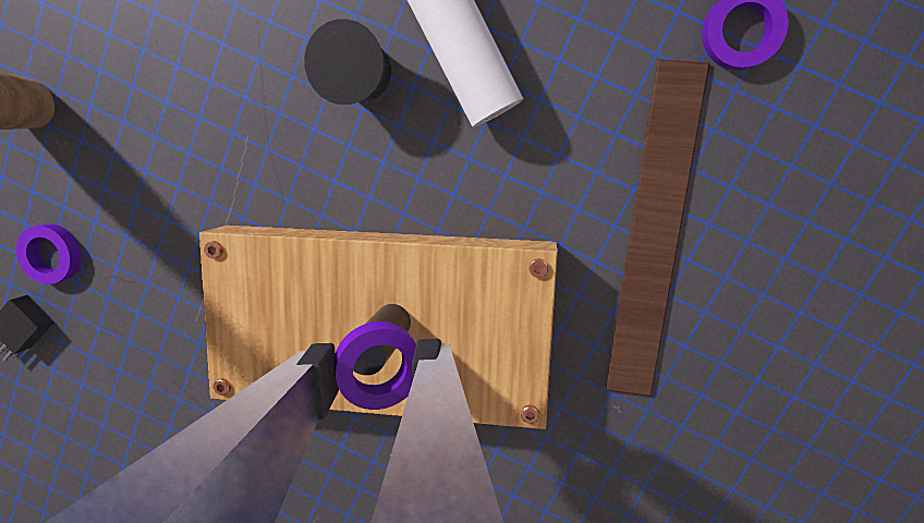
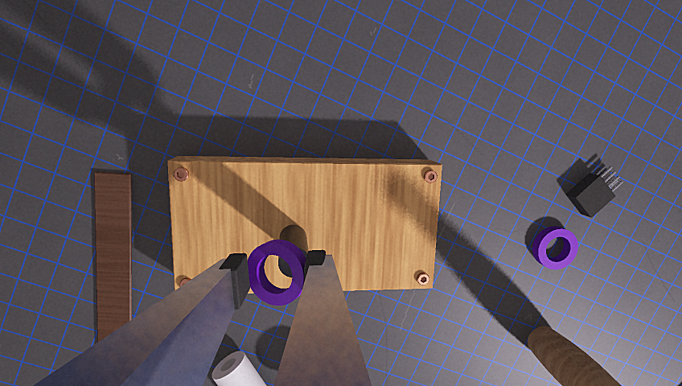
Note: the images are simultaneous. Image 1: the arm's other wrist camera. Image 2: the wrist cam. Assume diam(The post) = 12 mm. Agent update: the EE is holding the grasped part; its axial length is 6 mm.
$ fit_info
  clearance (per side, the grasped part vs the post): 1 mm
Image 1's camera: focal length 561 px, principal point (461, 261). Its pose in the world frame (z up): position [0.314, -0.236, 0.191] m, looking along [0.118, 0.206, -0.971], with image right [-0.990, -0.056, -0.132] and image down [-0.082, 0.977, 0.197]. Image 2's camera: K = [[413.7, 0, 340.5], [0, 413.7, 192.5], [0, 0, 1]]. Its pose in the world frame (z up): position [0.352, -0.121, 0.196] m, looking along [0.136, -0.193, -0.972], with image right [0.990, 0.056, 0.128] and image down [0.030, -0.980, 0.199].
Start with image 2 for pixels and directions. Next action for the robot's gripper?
Swing the grasped part's back end 26.2° right and 3.9° to the far side, pivoting on its leading end. Move the grasped part 4.7 mm right. Then slide it straight on.
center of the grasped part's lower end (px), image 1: (376, 360)
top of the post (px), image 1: (364, 355)
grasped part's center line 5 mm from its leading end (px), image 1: (379, 369)
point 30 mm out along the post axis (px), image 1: (324, 403)
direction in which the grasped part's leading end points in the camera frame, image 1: [-0.32, -0.26, 0.91]
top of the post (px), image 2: (294, 262)
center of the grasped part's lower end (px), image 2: (281, 269)
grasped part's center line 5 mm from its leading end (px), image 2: (274, 274)
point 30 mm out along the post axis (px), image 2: (296, 298)
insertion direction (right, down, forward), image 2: [-0.13, -0.20, 0.97]
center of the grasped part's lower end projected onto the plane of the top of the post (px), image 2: (281, 264)
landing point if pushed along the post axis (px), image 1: (381, 354)
